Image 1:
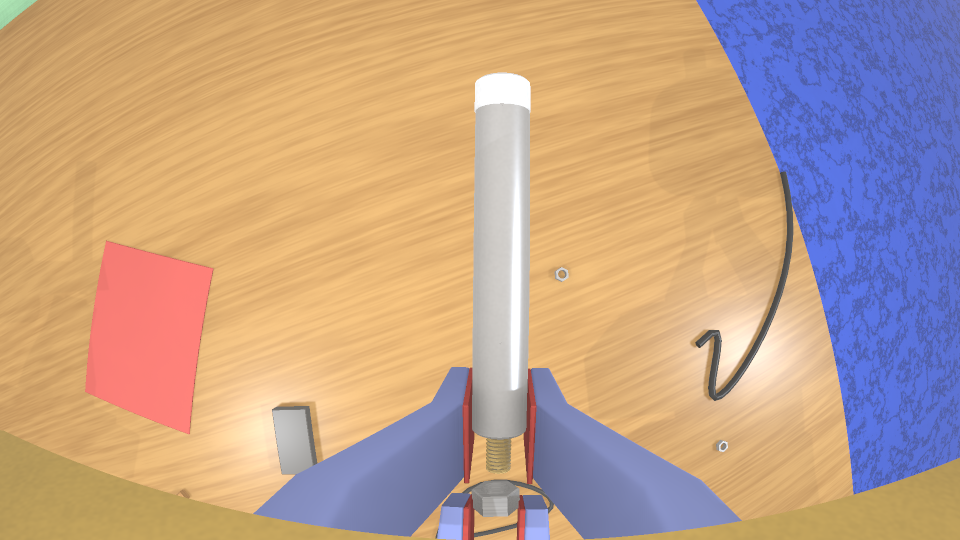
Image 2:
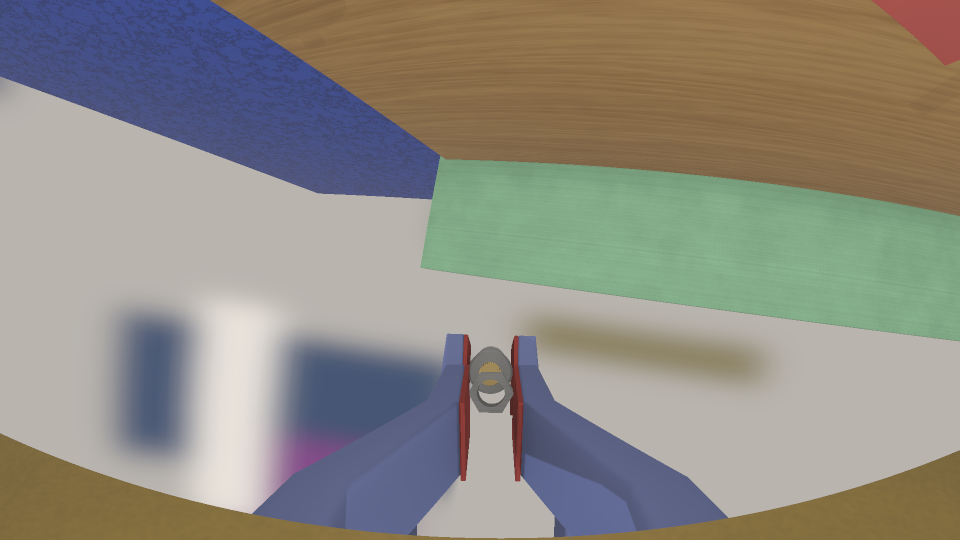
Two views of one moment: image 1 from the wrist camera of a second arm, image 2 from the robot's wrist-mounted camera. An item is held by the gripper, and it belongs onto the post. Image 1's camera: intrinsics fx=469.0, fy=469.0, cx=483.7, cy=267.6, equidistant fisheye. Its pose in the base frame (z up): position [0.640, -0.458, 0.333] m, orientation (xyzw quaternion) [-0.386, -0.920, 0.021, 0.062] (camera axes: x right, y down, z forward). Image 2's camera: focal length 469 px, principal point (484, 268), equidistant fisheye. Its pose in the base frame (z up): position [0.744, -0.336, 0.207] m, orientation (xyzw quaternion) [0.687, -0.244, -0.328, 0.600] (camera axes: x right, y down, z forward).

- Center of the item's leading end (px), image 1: (495, 488)
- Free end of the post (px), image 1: (498, 469)
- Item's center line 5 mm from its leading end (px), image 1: (496, 506)
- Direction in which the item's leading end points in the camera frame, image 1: [-0.05, -1.00, 0.03]
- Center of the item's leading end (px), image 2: (492, 390)
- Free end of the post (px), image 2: (490, 374)
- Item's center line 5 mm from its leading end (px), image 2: (490, 393)
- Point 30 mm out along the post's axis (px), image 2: (489, 385)
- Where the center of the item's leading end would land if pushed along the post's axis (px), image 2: (492, 389)
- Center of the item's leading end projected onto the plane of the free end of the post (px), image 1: (495, 475)
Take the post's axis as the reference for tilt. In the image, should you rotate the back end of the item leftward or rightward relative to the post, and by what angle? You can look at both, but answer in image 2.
Rightward, 3°
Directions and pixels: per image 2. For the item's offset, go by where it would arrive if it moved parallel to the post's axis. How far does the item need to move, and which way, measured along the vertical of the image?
4 mm toward the top
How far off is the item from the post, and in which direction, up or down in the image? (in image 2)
4 mm down
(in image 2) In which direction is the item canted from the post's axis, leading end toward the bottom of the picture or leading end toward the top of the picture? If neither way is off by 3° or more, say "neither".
neither
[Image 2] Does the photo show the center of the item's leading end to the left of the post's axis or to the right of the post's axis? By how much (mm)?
0 mm
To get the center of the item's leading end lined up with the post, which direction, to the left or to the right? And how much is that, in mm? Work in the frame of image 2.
0 mm
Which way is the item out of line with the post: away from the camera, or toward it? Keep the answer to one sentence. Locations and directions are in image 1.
It is out of line toward the camera.
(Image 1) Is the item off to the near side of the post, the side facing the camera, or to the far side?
near
